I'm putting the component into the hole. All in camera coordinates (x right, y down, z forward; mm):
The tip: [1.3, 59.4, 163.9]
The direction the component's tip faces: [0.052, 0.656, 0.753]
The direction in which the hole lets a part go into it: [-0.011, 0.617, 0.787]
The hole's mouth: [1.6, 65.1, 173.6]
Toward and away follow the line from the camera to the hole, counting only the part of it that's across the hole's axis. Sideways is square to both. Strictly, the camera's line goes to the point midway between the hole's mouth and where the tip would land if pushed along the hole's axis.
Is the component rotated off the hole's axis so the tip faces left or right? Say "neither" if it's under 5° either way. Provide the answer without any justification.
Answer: neither

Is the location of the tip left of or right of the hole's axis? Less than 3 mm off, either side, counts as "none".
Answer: none

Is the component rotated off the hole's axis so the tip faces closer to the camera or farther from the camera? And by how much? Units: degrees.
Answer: Closer, 2.8°

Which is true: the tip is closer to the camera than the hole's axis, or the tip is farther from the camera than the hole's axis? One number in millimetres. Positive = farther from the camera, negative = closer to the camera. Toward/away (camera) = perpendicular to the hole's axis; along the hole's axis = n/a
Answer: -1.6
